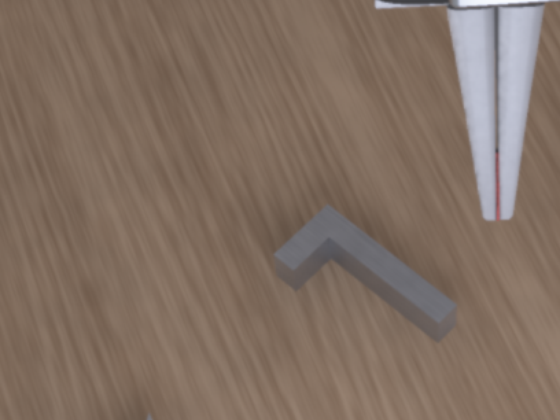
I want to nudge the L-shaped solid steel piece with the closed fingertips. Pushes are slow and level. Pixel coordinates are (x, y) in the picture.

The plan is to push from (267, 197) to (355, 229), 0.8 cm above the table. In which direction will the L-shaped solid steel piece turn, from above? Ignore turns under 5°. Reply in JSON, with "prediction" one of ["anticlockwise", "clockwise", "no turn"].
{"prediction": "clockwise"}
